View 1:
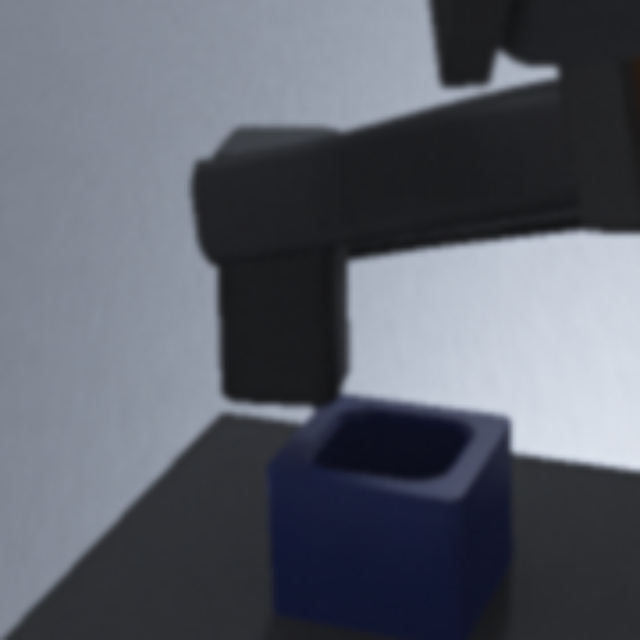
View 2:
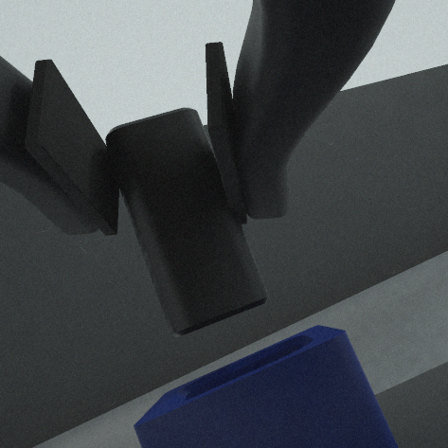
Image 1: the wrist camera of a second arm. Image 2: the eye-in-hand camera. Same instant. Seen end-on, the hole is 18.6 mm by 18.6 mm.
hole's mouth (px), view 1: [390, 443]
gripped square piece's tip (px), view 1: [286, 385]
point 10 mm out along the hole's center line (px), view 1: [388, 375]
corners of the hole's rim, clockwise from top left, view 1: [348, 407], [476, 424], [436, 482], [302, 462]
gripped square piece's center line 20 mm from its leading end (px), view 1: [282, 247]
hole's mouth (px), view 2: [241, 366]
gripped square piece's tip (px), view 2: [220, 320]
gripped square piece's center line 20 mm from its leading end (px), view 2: [179, 211]
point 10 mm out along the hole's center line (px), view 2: [214, 300]
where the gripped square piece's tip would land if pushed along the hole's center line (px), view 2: [236, 360]
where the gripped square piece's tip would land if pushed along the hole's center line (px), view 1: [288, 432]
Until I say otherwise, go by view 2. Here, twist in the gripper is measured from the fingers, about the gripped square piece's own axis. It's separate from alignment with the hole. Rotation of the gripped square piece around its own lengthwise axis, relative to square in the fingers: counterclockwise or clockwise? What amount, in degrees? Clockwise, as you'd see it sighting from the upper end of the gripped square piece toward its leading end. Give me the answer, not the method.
15° counterclockwise
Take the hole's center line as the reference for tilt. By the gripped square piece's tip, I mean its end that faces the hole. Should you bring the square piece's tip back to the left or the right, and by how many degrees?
The right, 2°
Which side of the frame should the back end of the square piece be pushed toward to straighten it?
Left
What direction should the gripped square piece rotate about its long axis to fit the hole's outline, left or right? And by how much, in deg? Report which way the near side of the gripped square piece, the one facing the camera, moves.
11° left
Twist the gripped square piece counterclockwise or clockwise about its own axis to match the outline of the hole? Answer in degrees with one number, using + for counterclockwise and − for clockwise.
-11
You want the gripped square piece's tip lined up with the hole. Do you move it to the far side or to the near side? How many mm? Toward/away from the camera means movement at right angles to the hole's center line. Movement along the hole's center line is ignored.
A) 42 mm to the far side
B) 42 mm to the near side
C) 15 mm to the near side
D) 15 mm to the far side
C
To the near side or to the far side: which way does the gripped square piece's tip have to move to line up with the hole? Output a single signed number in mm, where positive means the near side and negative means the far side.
15
